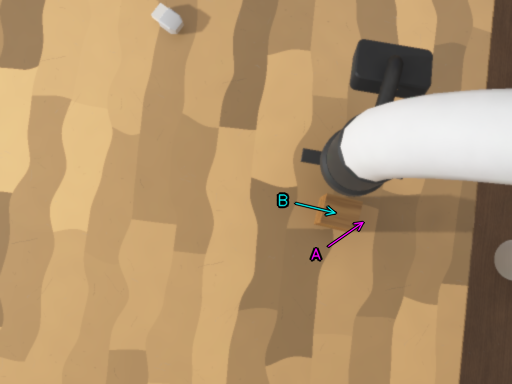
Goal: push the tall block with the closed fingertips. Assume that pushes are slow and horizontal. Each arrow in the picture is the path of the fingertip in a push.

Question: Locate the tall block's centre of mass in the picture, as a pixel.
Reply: (337, 213)
